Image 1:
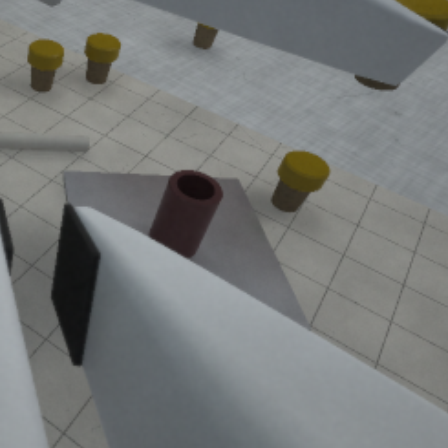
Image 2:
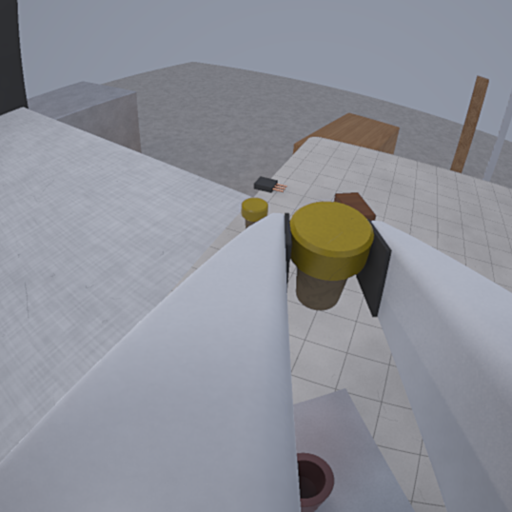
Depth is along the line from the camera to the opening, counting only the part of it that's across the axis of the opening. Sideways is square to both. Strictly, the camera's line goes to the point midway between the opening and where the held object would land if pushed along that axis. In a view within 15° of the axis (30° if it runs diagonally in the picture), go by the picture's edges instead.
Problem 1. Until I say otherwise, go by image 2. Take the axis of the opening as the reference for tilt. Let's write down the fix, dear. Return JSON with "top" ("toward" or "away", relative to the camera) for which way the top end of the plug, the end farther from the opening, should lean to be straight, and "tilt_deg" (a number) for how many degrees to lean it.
{"top": "away", "tilt_deg": 4}

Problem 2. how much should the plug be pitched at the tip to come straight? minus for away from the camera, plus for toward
+4°

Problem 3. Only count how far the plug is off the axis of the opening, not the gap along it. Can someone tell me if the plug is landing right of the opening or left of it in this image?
It's landing left of it.

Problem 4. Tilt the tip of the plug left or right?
Right

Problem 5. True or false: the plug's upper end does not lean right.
false

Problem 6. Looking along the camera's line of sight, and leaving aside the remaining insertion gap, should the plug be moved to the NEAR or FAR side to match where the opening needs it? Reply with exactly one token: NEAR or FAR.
NEAR
